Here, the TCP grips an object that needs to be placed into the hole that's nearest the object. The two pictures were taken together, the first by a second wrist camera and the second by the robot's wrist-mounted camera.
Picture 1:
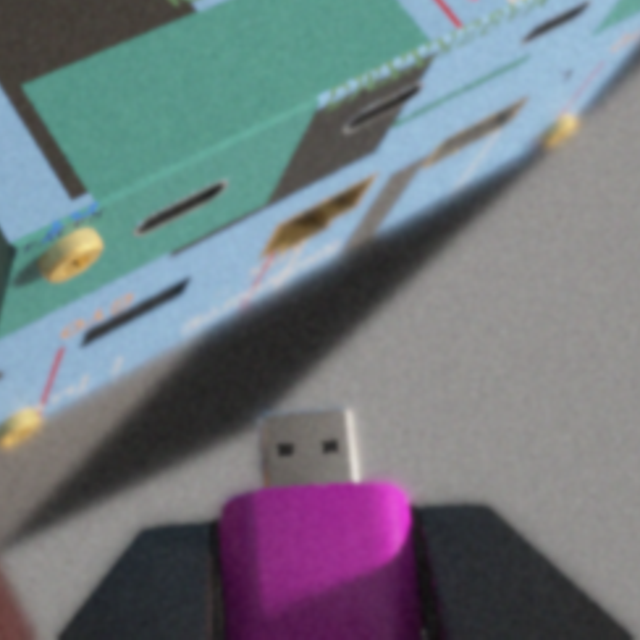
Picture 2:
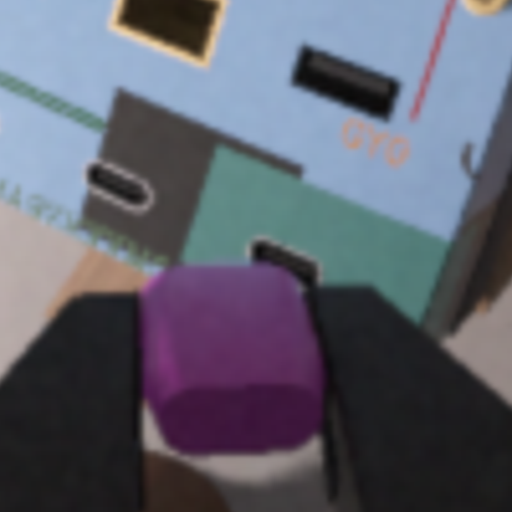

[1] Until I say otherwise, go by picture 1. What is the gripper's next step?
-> Tilt the object's rear end 27.6 deg right and 14.3 deg away from the camera, pivoting on its leading end. Twist it 16.4 deg clockwise, as seen from its rear end. Move the object 1 mm right and 4 mm toward the camera. Then guide it straight in.
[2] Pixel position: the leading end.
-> (304, 413)
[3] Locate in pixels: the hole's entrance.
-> (181, 207)
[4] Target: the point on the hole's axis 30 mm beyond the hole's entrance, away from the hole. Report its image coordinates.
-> (384, 514)
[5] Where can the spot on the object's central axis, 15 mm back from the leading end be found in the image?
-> (321, 602)
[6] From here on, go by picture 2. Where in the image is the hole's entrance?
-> (284, 263)
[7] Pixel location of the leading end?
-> (215, 269)
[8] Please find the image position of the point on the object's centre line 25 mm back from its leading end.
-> (236, 395)
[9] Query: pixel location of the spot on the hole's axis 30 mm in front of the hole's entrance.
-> (163, 337)
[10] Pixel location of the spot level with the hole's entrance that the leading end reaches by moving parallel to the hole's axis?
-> (288, 228)
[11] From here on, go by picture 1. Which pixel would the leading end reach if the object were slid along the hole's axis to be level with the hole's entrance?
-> (180, 224)
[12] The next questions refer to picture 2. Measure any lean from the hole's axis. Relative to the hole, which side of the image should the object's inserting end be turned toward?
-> Right
